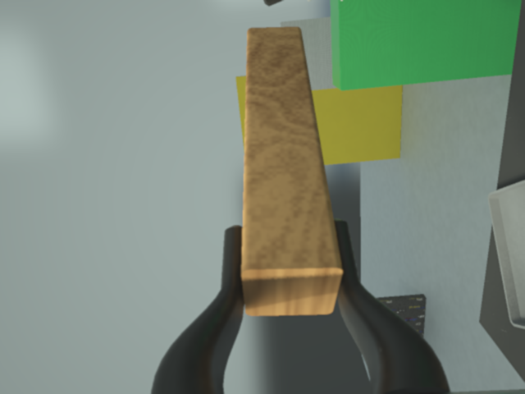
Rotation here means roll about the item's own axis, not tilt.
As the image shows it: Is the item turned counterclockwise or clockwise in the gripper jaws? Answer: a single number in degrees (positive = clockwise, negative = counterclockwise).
4

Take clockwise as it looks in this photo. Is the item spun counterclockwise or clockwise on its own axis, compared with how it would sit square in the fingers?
Clockwise

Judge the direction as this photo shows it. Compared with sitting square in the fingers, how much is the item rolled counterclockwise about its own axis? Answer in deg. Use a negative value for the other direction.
-4
